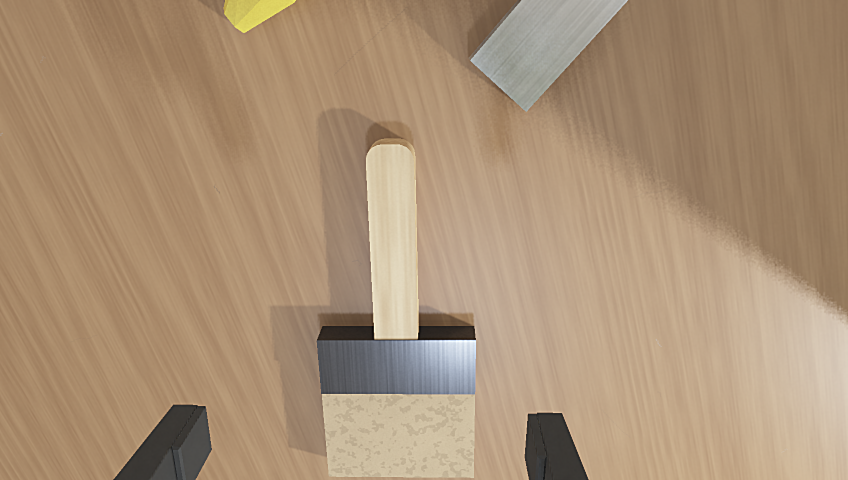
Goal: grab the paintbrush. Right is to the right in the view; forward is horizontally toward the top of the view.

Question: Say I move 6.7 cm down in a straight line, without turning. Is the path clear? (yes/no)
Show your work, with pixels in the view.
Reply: Path of the gripper's tip: (366, 431) to (388, 313)
Height above the table: 10.4 cm to 3.7 cm
Nothing is in the way.
Answer: yes
